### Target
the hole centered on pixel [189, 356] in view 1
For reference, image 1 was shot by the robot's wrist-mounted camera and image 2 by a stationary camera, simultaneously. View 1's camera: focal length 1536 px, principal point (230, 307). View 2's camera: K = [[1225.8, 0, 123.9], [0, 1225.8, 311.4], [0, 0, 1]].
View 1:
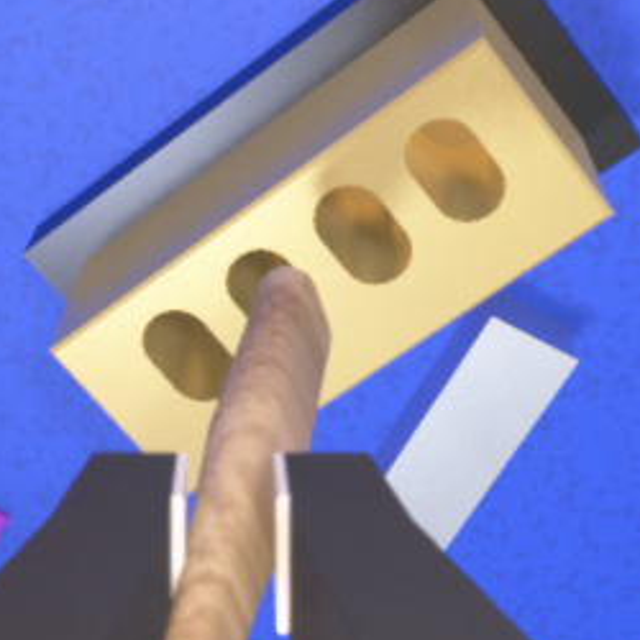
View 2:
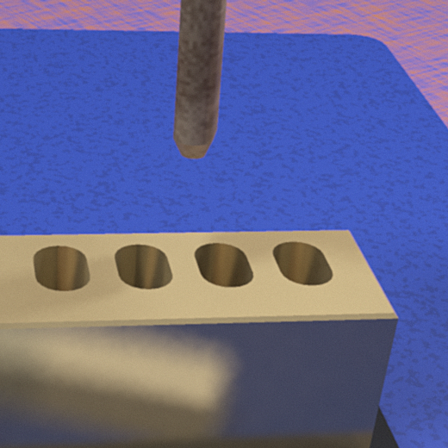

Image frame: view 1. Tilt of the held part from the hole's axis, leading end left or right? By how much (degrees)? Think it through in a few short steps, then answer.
Leading end at (298, 304)
50 mm back along its center line: (254, 461)
If it were straight, that would be at (286, 491)
The difference has a component of 36.3 px left
At about 8.9 px/mm, that's 36.3 / 8.9 = 4.1 mm
Its back end leans asin(4.1 / 50) = 5° that way, so its leading end points right
Answer: right, 5°
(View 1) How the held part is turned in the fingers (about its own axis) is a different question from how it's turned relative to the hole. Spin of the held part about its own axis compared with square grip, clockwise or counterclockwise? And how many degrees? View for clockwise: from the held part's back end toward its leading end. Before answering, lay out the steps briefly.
Across its leading end, its midline runs from (282, 309) to (314, 300)
Square in the fingers, that would run from (281, 304) to (315, 305)
So it's rolled about 19° counterclockwise
Answer: counterclockwise, 19°
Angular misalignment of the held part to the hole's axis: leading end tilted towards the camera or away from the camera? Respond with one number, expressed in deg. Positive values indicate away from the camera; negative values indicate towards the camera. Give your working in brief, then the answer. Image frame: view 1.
If it were straight, the held part would be seen about 25° from end-on
It's seen about 21° from end-on
Its back end leans 25 - 21 = 4° towards the camera, so its leading end points away from the camera
Answer: +4
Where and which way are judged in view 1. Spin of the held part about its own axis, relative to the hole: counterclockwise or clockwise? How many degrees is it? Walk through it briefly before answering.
Across its leading end, its midline runs from (282, 309) to (314, 300)
Matched to the hole, that would run from (284, 314) to (312, 295)
So it's rolled about 19° clockwise
Answer: clockwise, 19°
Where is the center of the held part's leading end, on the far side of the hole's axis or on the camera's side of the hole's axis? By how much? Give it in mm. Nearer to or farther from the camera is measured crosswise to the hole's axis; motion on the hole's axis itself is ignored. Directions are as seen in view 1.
camera's side, 23.2 mm
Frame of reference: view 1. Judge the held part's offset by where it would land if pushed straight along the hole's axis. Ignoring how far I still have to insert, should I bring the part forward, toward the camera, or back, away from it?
I should bring it back.
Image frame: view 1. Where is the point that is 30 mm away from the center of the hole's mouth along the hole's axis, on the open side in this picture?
(170, 449)
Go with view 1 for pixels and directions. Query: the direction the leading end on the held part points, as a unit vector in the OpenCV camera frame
[0.14, -0.35, 0.93]
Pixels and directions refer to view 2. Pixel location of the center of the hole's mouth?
(61, 267)
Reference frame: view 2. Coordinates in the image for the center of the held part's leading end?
(194, 151)
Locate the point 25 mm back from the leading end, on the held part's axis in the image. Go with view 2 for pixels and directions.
(201, 32)
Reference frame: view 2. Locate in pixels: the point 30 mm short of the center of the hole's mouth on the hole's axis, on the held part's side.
(66, 139)
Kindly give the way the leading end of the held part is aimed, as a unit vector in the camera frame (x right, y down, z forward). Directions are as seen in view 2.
[-0.03, 0.88, 0.47]
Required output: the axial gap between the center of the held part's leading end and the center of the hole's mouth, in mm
24.6 mm
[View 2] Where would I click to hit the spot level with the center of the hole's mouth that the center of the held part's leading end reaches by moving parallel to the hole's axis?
(183, 252)
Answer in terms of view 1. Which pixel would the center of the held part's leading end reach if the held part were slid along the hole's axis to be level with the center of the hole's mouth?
(302, 239)
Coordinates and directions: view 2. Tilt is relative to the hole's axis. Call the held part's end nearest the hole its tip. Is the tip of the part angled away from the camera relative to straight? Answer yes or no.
no
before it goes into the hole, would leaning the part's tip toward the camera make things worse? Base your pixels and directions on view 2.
yes
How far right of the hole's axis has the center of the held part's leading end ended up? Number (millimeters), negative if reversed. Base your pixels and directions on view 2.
+26.0
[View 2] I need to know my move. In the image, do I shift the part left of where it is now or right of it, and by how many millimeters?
Left of it, 26.0 mm
